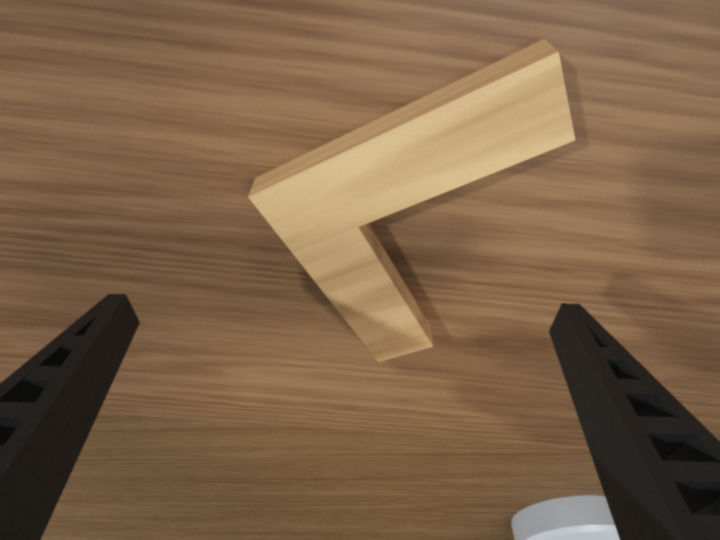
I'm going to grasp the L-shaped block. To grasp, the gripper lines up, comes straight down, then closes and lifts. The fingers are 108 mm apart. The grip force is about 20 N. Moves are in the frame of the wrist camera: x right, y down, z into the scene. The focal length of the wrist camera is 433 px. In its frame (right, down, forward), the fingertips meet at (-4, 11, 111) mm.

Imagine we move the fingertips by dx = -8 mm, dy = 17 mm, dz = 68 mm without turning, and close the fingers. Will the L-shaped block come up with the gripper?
Yes
